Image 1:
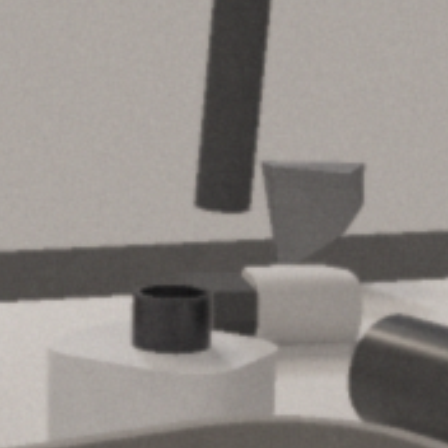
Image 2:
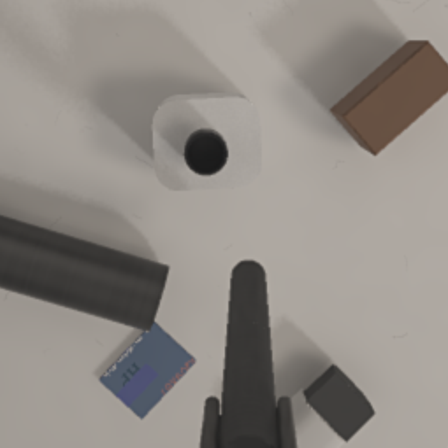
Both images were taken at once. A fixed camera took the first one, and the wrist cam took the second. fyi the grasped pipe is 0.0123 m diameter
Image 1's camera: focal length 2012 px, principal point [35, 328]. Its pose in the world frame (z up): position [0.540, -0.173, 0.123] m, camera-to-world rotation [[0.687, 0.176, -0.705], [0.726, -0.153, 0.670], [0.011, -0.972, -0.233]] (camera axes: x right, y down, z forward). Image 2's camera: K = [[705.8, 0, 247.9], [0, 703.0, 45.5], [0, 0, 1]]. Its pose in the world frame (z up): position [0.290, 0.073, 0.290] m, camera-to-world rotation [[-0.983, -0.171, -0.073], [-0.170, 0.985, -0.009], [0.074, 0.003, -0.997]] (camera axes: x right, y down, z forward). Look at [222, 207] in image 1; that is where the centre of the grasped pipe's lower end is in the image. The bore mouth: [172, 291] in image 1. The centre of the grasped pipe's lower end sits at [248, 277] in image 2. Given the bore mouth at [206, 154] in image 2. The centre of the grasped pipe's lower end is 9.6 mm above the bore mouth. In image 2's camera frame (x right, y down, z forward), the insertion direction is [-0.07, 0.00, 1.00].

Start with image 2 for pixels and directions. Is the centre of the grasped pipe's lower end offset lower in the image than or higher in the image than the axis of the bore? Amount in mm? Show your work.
Tip at [248, 277], bore at [206, 154]
Gap along the axis ≈ 9.6 mm
Pushed straight in, it lands at [246, 268]
Its miss has a component of 115.0 px toward the bottom of the picture
Scale that way ≈ 2.78 px/mm
Offset = 115.0 / 2.78 = 41.4 mm
Answer: lower, 41.4 mm
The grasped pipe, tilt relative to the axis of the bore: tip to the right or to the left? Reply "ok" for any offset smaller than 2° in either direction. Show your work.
Tip at [248, 277]
50 mm back along its center line: [248, 336]
If it were straight, that would be at [261, 337]
The difference has a component of 13.4 px to the left
At about 3.64 px/mm, that's 13.4 / 3.64 = 3.7 mm
Its rear end leans asin(3.7 / 50) = 4° that way, so its tip points to the right
Answer: right
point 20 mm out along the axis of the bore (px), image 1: [175, 191]
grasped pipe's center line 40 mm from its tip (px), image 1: [240, 21]
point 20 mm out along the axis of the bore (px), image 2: [207, 163]
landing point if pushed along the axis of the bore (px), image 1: [220, 250]
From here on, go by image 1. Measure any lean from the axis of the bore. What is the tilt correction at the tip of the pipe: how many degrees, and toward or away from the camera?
2° toward the camera
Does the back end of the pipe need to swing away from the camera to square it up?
Yes
